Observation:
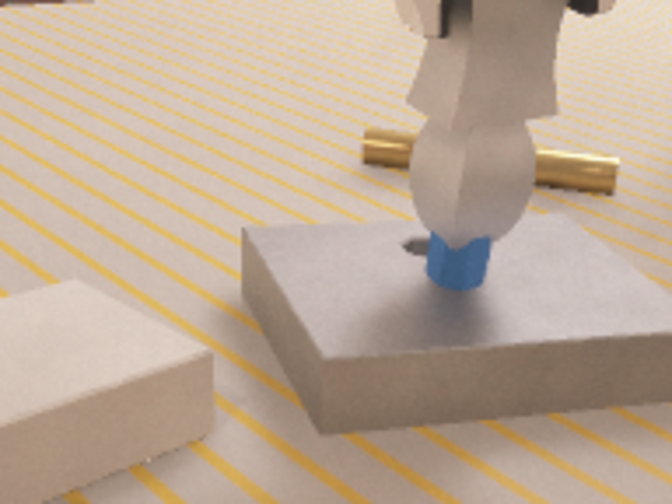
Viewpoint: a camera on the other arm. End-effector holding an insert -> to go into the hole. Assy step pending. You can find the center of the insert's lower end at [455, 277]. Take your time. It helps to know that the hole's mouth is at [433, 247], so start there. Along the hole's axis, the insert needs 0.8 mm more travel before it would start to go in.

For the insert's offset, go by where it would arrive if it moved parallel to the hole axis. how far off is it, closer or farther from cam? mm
closer, 18 mm

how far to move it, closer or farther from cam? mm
farther, 18 mm

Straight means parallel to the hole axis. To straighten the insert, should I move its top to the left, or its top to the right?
Top to the left

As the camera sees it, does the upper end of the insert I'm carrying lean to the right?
Yes

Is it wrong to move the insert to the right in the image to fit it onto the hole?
Yes

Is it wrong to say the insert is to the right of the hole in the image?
No
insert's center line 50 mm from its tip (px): [497, 12]
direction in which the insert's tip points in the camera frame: [-0.10, 0.78, 0.61]
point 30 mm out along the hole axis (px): [448, 100]
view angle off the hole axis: 70.1°
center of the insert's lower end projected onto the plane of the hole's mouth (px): [455, 280]
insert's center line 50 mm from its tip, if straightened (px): [485, 3]
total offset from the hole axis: 18 mm
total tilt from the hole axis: 6.6°
